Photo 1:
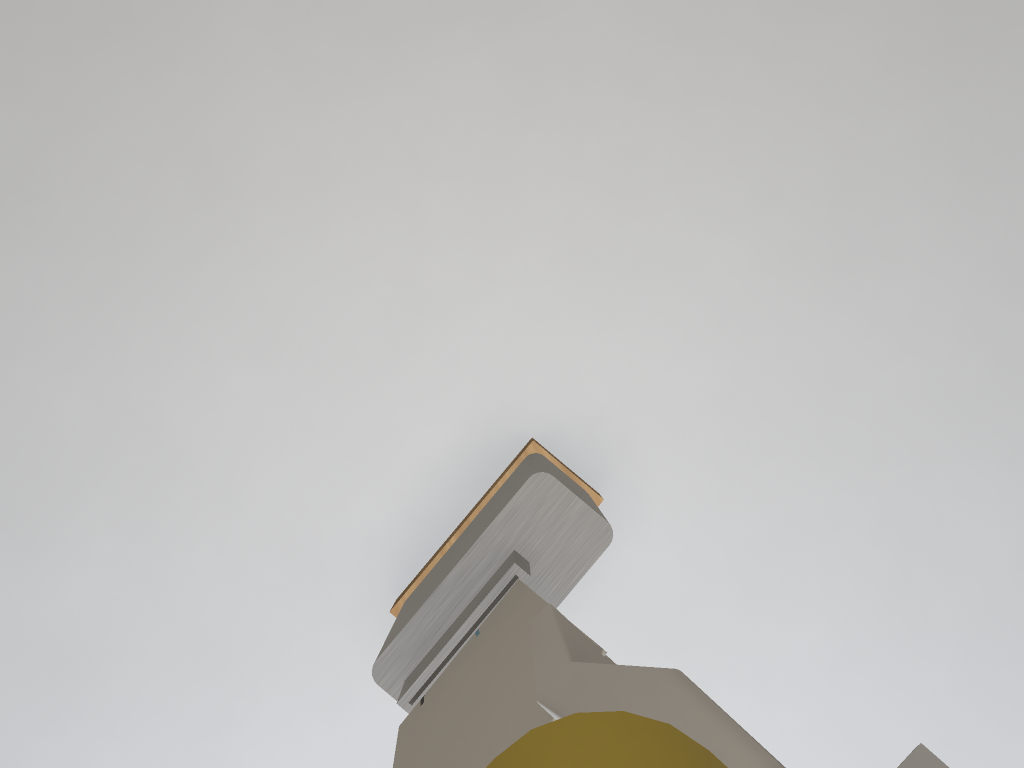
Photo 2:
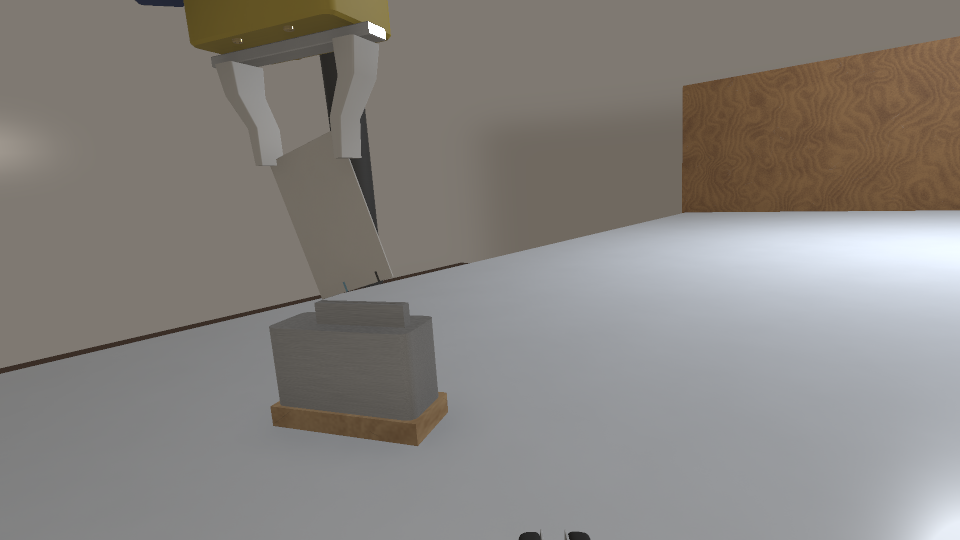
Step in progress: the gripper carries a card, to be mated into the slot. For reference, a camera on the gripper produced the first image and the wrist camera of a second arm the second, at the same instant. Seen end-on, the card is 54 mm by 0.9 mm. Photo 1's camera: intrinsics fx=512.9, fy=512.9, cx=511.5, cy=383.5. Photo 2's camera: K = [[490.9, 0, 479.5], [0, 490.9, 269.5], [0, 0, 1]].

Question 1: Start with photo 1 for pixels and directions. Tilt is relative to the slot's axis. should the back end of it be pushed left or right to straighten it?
left
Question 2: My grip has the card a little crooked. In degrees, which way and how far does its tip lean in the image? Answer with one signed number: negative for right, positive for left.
6°
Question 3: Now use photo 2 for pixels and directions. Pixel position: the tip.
(356, 288)
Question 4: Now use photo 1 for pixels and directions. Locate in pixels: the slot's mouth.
(463, 639)
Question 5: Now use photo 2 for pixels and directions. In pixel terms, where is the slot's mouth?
(360, 302)
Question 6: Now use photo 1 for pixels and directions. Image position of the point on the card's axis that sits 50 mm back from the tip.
(475, 711)
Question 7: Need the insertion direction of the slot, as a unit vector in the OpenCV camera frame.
[0.00, 0.00, 1.00]
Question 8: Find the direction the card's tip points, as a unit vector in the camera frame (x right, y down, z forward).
[-0.15, 0.23, 0.96]
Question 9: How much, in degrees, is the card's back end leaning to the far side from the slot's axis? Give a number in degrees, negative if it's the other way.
-15
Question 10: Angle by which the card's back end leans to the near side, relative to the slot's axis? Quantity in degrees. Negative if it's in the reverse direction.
15
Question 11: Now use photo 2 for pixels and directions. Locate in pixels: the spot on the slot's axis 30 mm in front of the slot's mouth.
(354, 251)
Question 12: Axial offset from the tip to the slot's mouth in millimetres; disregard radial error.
8.4 mm
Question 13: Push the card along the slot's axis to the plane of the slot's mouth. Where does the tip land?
(358, 302)
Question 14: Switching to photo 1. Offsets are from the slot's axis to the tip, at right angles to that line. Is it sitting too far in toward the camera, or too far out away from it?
Too far in toward the camera
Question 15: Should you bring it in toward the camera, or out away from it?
Out away from it
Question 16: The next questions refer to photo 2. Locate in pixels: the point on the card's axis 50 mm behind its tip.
(325, 206)
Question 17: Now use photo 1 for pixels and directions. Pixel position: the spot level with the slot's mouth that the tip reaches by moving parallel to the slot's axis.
(465, 636)
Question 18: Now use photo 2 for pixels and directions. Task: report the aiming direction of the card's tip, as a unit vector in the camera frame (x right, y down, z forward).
[0.33, 0.94, 0.10]
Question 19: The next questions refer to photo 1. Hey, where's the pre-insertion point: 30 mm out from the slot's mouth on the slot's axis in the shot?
(453, 695)
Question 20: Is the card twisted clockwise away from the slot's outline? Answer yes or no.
Yes
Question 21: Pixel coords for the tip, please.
(462, 650)
